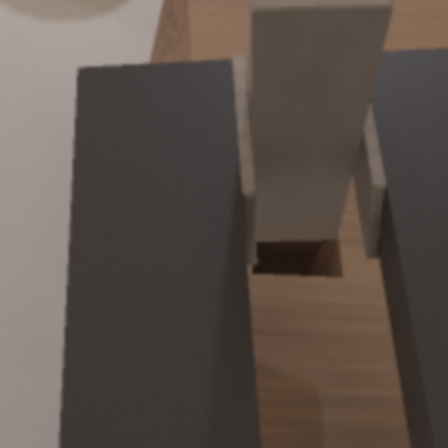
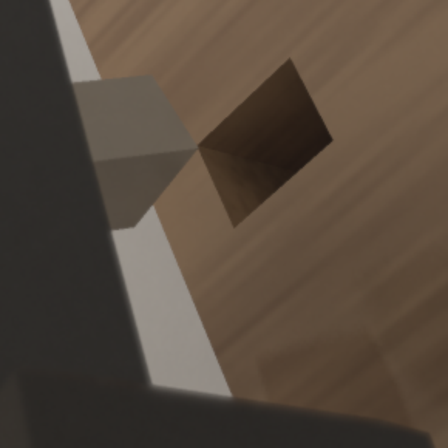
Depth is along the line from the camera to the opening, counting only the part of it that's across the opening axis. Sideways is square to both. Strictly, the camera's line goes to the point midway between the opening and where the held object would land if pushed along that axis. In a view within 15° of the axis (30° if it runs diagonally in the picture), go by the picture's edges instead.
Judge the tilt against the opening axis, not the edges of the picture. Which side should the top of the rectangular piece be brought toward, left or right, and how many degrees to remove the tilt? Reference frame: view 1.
Right, 5°
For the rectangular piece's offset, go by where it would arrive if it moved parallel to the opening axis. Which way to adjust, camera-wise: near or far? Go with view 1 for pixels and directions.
Far.
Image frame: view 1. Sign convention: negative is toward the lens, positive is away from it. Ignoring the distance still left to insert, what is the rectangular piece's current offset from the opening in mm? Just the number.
-2.1
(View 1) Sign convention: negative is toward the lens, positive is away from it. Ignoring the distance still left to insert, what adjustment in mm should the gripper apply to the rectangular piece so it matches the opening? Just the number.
2.1
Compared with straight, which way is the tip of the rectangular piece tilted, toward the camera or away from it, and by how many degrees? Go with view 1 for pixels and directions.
Away from the camera, 16°
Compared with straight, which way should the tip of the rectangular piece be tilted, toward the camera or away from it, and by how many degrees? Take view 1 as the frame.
Toward the camera, 16°
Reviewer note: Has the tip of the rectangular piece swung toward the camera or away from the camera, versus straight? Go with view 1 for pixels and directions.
The tip has swung 16° away from the camera.
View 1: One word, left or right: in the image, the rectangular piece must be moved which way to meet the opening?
right
